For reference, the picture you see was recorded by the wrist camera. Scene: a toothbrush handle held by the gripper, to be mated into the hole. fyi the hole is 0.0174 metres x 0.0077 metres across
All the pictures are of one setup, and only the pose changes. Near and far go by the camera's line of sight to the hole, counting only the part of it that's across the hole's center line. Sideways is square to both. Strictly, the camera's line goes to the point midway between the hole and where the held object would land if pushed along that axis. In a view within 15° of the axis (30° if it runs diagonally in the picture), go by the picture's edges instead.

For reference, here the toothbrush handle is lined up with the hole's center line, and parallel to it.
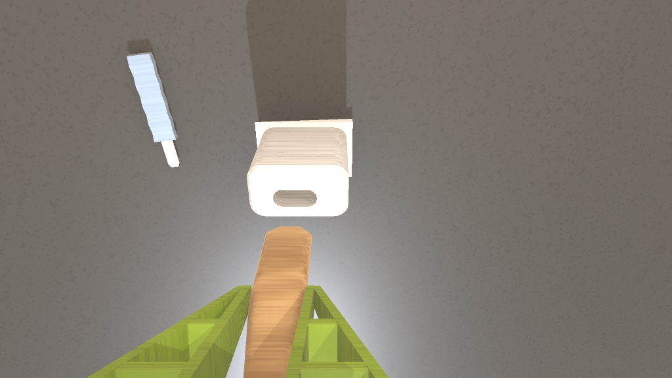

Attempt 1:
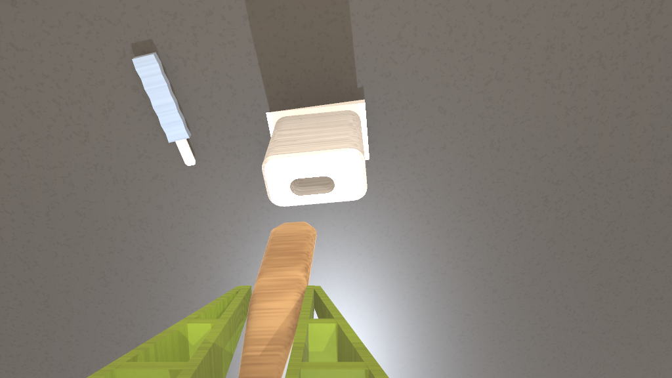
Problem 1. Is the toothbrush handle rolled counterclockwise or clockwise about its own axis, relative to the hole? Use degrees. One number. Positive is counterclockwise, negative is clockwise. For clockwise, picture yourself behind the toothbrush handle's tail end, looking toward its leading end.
1
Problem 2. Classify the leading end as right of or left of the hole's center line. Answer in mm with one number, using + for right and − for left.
-4.3
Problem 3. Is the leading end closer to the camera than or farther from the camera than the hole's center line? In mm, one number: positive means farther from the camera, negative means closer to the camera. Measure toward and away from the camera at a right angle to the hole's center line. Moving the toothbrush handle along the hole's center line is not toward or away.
3.7
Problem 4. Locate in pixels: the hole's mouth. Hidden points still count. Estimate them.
[312, 186]
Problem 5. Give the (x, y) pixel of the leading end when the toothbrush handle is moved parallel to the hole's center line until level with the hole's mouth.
[300, 192]
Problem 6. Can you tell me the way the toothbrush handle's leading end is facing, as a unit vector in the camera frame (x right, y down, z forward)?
[0.06, -0.55, 0.83]

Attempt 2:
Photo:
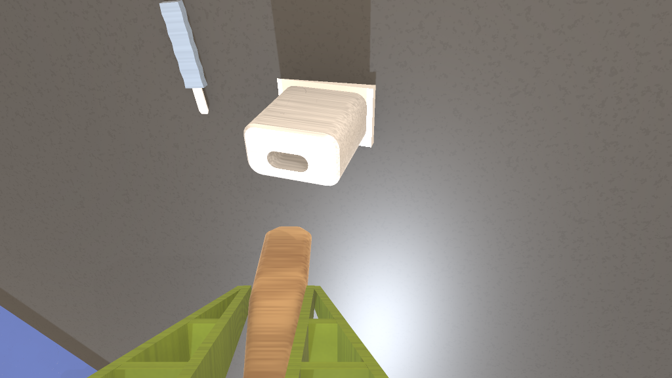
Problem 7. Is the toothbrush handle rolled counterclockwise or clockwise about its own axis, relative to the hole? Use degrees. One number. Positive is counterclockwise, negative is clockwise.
0
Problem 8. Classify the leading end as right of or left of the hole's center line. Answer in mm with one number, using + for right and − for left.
15.3
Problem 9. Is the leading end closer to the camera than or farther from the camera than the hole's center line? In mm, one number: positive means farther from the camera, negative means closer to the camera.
3.1
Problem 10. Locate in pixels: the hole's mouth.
[287, 161]
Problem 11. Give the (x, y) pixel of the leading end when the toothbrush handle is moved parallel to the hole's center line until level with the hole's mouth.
[315, 189]
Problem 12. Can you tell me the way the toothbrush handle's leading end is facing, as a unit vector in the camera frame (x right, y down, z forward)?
[0.00, -0.49, 0.87]
